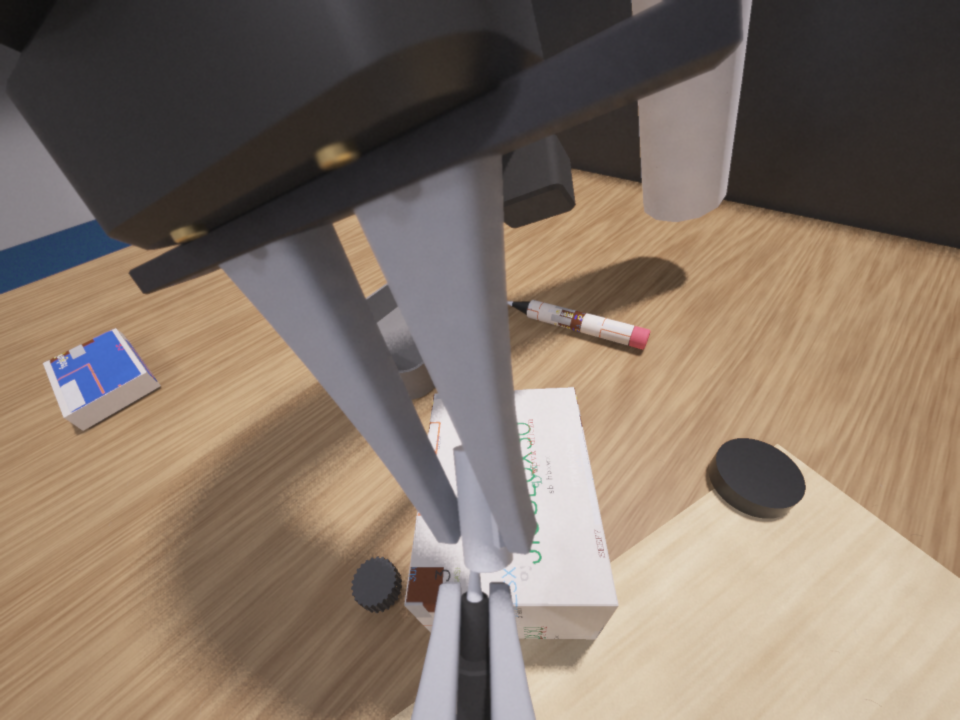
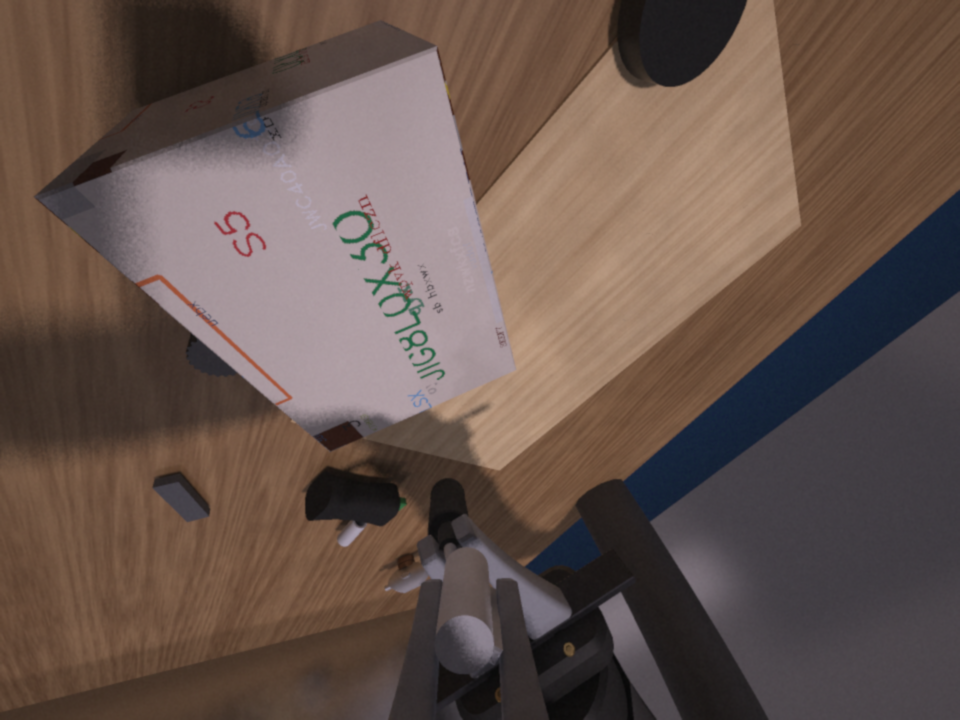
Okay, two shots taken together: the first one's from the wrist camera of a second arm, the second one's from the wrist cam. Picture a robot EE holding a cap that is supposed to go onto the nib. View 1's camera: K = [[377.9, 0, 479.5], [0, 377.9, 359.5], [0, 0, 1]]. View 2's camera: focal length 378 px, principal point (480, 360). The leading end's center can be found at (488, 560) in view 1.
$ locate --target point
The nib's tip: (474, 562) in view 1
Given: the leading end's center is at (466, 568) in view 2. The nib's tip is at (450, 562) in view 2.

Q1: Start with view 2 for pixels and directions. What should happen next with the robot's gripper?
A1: Swing the cap's tail end 5.0° right and 3.3° to the near side, pivoting on its leading end. Shift the cap 5 mm left and 1 mm to the near side. Then guide it straight on.
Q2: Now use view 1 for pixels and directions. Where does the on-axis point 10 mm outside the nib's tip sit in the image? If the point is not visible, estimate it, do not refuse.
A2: (474, 525)
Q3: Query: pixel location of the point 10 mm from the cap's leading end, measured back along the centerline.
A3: (484, 522)
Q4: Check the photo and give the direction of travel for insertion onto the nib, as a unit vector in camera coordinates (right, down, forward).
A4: [0.00, 1.00, -0.06]
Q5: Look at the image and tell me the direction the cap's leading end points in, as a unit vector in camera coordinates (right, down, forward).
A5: [0.10, 0.99, -0.04]
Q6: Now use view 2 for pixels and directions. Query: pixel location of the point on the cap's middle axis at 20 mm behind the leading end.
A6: (465, 613)
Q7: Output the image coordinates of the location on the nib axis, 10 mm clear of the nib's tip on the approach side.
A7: (451, 580)
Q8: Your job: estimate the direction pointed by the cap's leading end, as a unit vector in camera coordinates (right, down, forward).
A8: [-0.02, -0.01, 1.00]
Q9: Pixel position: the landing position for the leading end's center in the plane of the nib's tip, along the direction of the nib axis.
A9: (466, 565)
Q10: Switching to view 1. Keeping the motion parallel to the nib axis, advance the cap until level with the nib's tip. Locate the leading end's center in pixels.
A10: (488, 568)
